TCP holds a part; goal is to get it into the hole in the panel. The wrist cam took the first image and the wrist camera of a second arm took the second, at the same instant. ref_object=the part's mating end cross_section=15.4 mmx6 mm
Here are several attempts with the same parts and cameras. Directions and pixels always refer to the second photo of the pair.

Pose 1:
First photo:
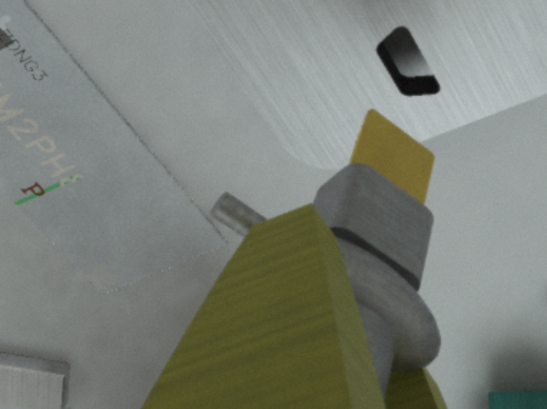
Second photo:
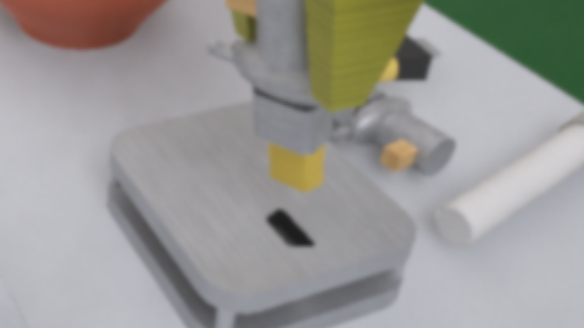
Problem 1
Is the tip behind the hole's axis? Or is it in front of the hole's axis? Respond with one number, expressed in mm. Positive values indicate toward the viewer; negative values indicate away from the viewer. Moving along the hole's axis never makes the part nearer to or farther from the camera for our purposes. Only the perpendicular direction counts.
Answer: 3.3
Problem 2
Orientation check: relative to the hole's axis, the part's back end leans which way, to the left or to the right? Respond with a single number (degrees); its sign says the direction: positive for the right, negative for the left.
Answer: -8
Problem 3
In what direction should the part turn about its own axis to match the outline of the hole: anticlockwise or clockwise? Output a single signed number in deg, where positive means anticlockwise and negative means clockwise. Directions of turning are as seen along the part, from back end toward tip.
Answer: -24
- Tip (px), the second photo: (293, 179)
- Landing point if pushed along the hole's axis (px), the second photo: (281, 235)

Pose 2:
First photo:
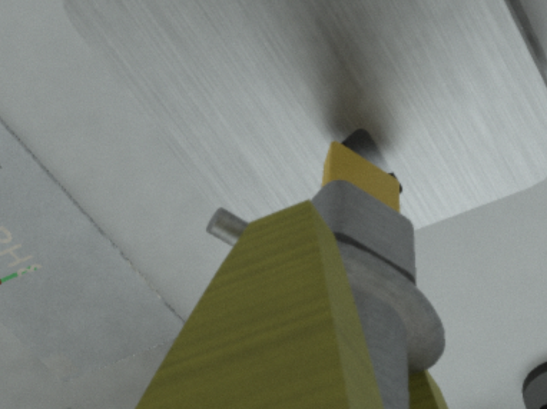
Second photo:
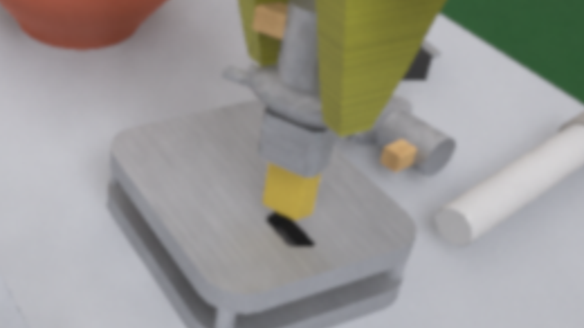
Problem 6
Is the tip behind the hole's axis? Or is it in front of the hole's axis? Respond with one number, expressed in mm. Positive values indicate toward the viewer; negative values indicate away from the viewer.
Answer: -2.7
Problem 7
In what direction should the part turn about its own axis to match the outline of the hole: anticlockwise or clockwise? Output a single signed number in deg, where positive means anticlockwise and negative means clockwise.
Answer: -26
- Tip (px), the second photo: (283, 208)
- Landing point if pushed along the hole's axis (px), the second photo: (281, 221)

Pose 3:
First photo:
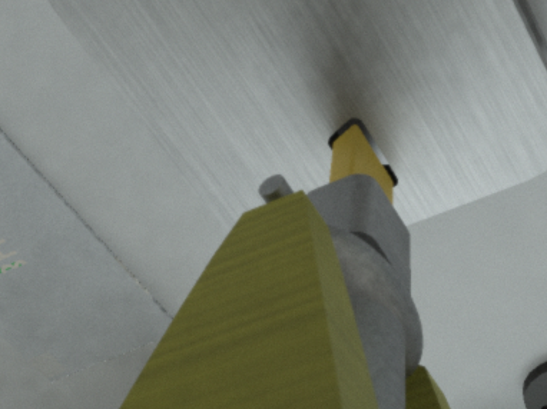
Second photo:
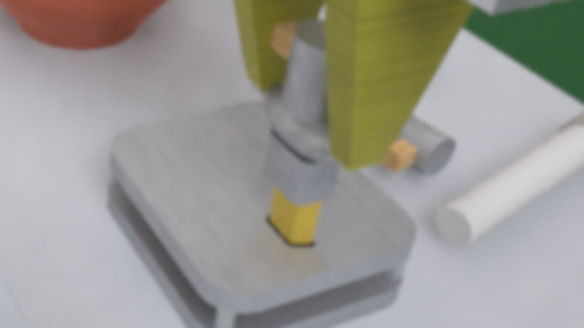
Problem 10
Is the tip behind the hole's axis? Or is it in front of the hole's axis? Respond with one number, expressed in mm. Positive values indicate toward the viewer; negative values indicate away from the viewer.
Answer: 0.0
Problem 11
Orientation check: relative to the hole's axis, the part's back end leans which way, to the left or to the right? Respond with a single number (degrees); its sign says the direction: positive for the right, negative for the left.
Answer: 0
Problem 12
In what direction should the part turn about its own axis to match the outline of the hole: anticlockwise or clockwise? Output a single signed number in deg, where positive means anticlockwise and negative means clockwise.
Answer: 0
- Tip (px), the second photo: (288, 228)
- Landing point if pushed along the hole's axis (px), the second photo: (288, 229)

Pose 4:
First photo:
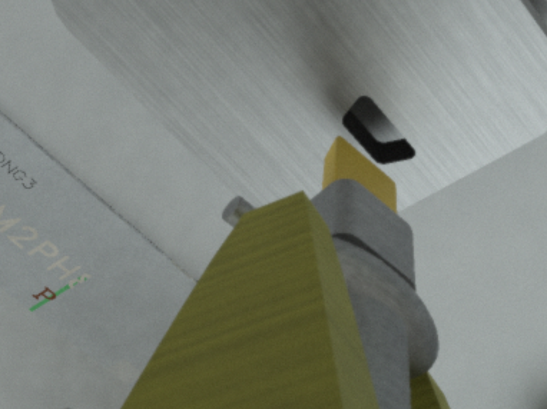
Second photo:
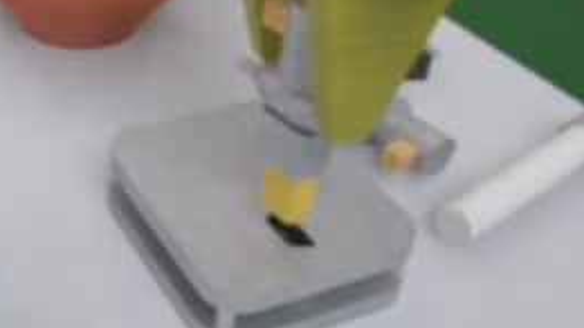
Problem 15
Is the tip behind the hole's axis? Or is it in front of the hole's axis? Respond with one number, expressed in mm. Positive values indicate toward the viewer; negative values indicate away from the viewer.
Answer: 2.2
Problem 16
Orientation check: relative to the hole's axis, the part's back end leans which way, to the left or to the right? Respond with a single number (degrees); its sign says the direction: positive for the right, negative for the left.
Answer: 1
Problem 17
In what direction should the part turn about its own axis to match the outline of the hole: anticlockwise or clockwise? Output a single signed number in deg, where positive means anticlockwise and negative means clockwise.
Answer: -9
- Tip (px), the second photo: (280, 209)
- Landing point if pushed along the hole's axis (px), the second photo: (275, 231)

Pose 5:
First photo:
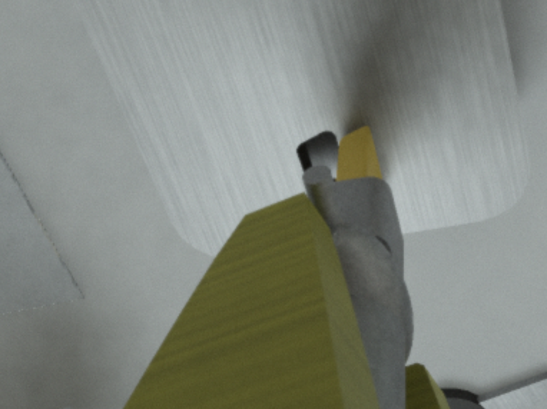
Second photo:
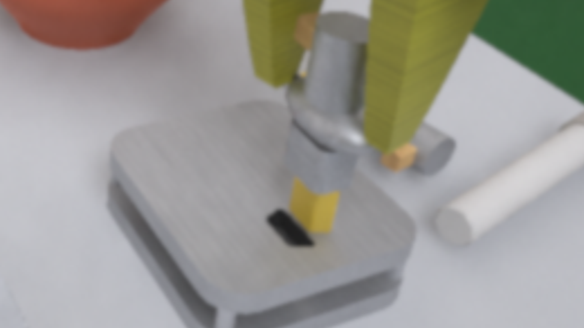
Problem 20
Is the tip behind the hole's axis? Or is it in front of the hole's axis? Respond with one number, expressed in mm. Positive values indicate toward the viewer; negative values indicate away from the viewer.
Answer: -6.0
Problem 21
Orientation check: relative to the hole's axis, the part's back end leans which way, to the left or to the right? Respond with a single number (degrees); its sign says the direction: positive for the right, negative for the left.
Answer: 0
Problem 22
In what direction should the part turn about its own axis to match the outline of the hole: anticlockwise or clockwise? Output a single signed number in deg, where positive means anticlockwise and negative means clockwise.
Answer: 2
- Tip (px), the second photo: (307, 218)
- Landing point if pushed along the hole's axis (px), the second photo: (306, 220)

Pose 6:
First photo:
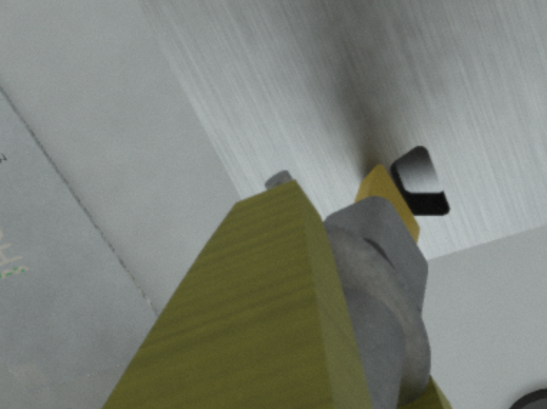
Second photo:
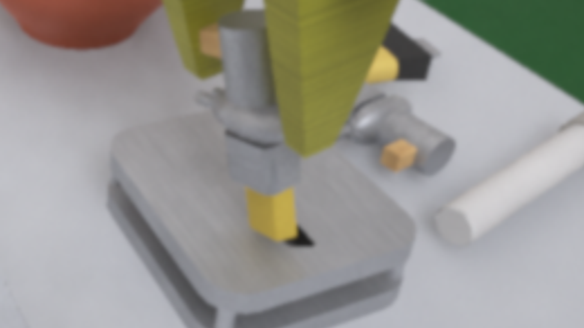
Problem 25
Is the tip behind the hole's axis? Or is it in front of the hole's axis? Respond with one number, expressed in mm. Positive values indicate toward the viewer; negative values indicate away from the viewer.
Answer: 4.2
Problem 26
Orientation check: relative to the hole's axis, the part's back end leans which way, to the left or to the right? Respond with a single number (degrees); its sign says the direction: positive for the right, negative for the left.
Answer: -14
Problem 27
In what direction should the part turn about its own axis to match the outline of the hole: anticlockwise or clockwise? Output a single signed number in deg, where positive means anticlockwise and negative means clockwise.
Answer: -11
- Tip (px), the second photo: (270, 230)
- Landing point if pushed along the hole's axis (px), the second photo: (269, 235)
